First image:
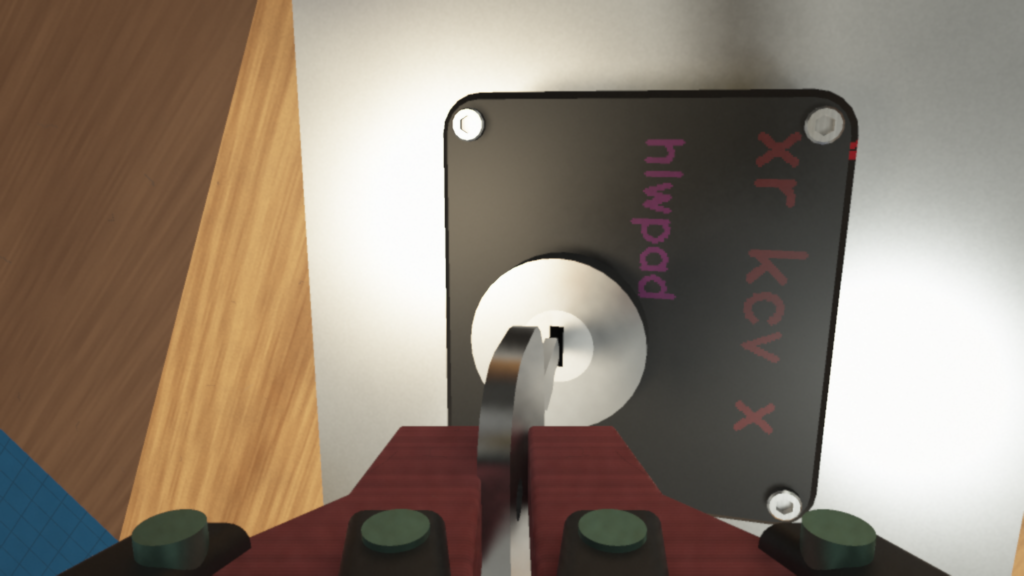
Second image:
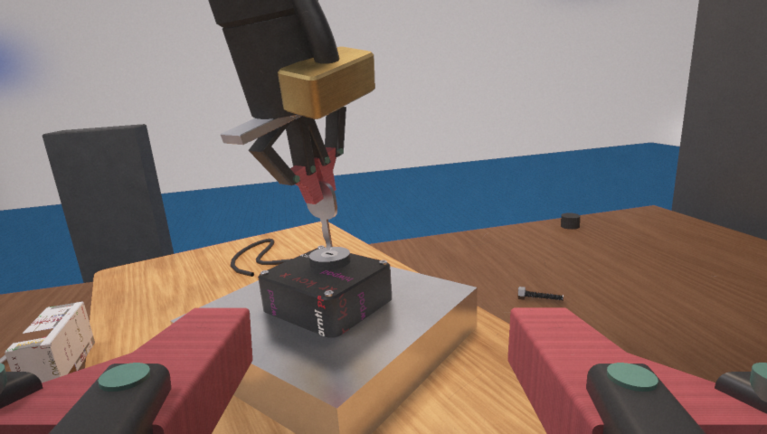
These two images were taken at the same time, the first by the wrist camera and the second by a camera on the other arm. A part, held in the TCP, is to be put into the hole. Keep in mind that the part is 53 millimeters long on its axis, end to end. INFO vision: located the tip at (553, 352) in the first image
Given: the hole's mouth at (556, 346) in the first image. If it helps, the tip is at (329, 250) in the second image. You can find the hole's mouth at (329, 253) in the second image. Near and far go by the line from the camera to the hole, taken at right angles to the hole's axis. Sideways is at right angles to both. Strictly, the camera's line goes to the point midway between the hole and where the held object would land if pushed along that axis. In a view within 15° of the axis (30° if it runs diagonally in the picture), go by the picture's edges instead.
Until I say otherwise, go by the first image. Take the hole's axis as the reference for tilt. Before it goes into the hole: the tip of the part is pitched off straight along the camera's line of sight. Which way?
Away from the lens
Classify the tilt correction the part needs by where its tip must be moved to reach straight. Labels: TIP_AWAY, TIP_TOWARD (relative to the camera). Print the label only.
TIP_TOWARD
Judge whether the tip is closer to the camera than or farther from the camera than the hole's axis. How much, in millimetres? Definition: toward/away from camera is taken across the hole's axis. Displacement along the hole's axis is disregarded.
0.1 mm farther
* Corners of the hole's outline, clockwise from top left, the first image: (549, 325), (563, 326), (562, 367), (548, 365)
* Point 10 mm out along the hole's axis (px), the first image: (544, 365)
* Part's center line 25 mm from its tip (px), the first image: (533, 410)
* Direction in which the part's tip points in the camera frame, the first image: [0.16, -0.21, 0.97]
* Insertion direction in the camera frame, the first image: [0.24, -0.21, 0.95]
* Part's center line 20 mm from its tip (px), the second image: (324, 225)
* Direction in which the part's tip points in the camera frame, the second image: [0.10, 0.93, 0.36]
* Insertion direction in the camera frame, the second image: [0.06, 0.95, 0.29]
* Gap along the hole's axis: 3.1 mm
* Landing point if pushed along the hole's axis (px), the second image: (329, 253)
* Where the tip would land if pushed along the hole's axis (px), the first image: (556, 346)
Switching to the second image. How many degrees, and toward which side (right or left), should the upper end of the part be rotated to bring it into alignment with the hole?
3° to the right
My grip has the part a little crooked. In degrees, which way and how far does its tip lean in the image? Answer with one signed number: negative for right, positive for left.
-3°
